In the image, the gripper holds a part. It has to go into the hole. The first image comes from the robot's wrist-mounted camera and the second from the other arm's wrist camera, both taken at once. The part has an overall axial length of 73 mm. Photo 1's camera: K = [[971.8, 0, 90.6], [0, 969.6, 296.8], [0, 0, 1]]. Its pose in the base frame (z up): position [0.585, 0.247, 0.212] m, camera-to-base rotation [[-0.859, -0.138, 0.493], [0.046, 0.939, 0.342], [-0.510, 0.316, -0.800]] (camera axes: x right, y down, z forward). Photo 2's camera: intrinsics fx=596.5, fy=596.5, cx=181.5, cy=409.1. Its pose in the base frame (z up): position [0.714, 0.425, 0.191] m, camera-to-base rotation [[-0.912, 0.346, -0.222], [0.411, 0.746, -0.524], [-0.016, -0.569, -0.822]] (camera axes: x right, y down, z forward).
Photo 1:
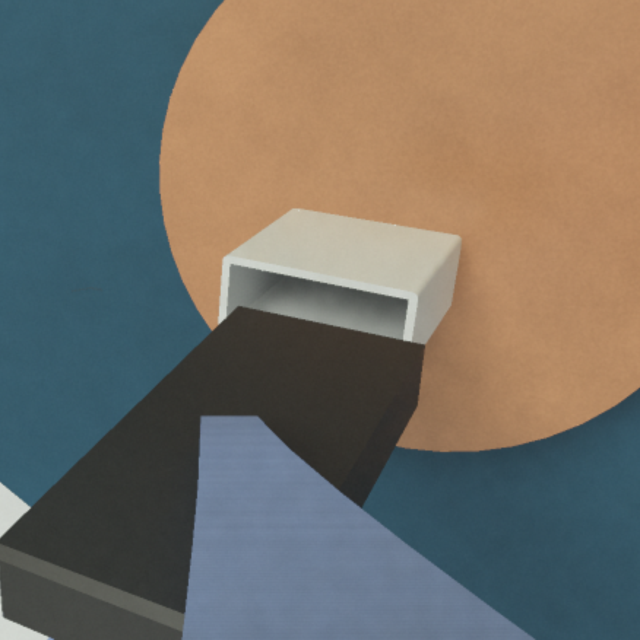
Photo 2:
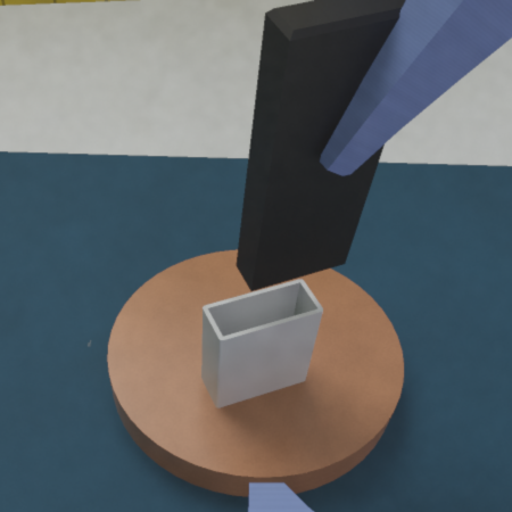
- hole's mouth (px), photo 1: [311, 313]
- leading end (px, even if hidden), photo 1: [327, 351]
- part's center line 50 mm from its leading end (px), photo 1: [198, 518]
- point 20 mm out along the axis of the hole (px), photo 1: [271, 353]
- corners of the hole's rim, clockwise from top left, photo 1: [230, 263], [408, 299], [398, 367], [225, 326]
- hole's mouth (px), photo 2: [262, 308]
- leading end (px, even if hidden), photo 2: [289, 267]
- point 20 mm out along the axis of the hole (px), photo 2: [269, 260]
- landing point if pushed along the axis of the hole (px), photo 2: [283, 301]
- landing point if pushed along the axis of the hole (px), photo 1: [353, 321]
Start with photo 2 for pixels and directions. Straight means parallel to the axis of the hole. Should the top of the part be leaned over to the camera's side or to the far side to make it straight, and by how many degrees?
To the far side, 3.4 degrees.
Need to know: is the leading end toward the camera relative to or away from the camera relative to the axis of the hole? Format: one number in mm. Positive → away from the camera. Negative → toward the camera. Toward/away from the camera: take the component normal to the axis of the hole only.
4
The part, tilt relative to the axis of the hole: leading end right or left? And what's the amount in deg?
left, 1.9°
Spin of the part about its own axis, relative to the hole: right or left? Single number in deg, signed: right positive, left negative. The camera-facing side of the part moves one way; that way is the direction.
1.0
